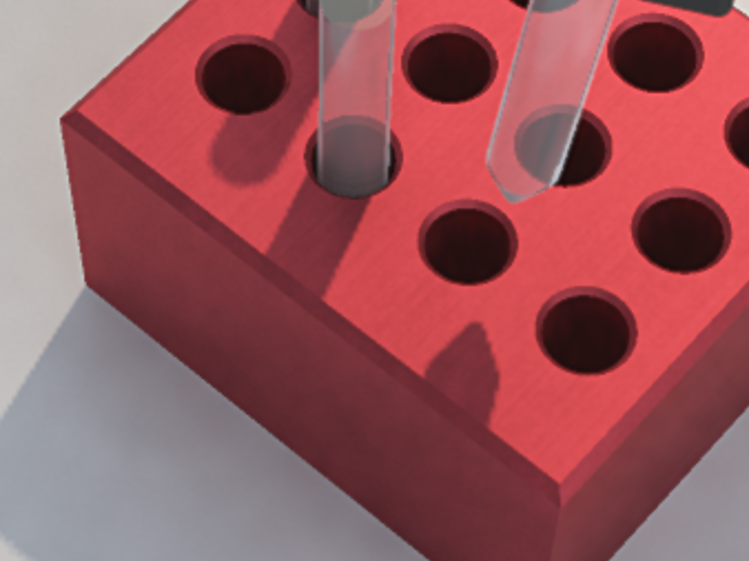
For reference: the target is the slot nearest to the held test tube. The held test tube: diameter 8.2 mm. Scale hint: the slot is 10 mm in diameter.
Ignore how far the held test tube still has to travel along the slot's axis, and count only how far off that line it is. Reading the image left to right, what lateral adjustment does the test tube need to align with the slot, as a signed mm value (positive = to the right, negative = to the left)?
-4 mm
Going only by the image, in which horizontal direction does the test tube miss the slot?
Rightward
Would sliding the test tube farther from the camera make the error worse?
No
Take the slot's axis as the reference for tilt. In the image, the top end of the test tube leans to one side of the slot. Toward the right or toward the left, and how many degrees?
Toward the right, 5°
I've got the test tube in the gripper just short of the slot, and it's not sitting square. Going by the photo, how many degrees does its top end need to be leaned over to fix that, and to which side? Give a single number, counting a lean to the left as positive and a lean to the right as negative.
5°
